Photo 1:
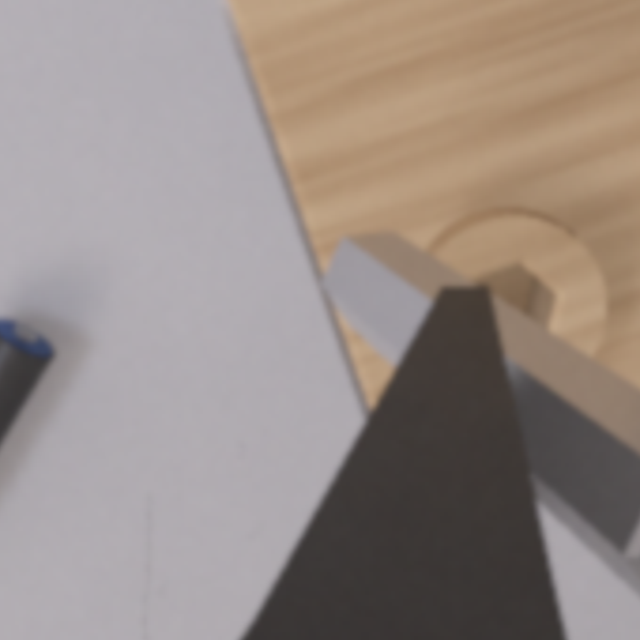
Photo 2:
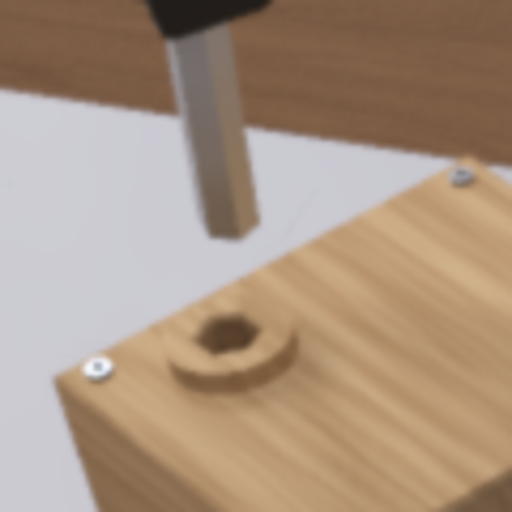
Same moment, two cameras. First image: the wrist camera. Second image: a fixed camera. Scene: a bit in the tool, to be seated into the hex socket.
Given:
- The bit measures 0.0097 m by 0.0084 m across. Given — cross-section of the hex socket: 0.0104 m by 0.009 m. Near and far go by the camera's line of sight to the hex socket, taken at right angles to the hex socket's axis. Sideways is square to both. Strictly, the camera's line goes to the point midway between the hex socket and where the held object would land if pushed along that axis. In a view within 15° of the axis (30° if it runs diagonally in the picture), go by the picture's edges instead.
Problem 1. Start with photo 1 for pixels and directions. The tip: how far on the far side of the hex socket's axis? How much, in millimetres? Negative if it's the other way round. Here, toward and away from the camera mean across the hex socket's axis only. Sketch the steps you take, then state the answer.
Photo 1: tip at (369, 276), hex socket at (510, 312)
Photo 2: tip at (230, 224), hex socket at (227, 333)
Let g be the gap along the axis, d the offset away from photo 1's camera, and s the offset to the right in photo 1
s ≈ -10.7 mm
In photo 1 it looks -10.1 mm out along the axis: 0.35 g + 0.93 d + 0.09 s = -10.1
In photo 2 it looks 16.1 mm out along the axis: 0.81 g - 0.32 d - 0.49 s = 16.1
Solving: g = 8.3 mm, d = -12.9 mm
=> -12.9
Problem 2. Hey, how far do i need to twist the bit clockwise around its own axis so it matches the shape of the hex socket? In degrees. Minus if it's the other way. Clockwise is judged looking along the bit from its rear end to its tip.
-15
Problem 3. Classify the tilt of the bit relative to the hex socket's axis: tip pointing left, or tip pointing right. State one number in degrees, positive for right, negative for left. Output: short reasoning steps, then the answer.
Tip at (369, 276)
50 mm back along its center line: (575, 437)
If it were straight, that would be at (448, 491)
The difference has a component of 137.5 px right
At about 15.8 px/mm, that's 137.5 / 15.8 = 8.7 mm
Its rear end leans asin(8.7 / 50) = 10° that way, so its tip points left
=> -10
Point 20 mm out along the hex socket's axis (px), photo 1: (552, 378)
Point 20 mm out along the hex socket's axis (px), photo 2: (196, 227)
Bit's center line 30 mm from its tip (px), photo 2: (204, 77)
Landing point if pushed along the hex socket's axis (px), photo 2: (242, 267)
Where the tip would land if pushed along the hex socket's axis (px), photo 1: (360, 253)
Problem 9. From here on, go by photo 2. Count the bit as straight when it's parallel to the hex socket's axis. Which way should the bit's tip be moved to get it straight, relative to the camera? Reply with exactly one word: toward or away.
toward
